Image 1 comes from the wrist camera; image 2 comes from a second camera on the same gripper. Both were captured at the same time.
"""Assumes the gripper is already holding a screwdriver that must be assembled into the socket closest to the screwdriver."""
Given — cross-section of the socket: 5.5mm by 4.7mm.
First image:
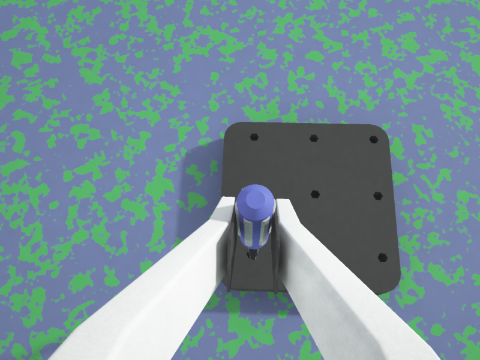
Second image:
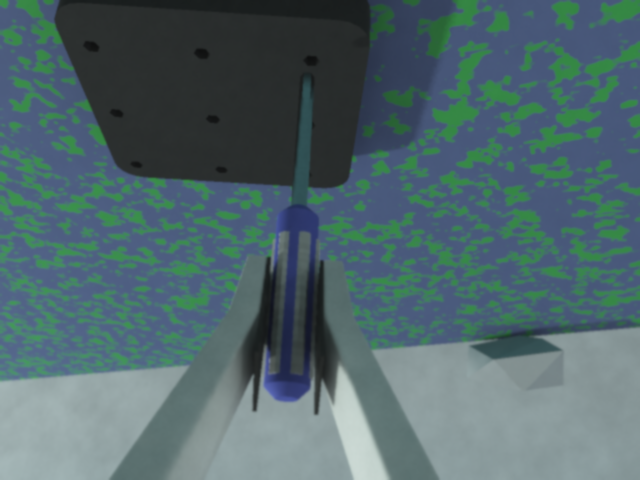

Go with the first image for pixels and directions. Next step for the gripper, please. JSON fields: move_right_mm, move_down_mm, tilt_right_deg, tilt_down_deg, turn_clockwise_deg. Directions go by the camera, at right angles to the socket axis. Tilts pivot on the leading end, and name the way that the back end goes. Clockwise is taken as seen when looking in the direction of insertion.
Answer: {"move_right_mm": -0.9, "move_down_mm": -2.4, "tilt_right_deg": 0, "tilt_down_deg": 0, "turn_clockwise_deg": -1}
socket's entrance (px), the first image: (251, 254)
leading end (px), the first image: (253, 255)
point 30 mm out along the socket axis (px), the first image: (251, 242)
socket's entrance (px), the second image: (311, 60)
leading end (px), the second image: (307, 76)
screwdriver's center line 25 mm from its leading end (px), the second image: (303, 143)
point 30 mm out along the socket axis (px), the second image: (306, 138)
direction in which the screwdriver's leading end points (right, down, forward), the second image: [0.04, -0.90, 0.44]
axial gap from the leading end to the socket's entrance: 0.83 cm
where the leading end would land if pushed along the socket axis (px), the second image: (308, 55)
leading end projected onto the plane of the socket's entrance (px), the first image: (253, 258)
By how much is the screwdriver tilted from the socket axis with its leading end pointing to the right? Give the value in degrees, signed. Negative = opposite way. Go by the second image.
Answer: 0
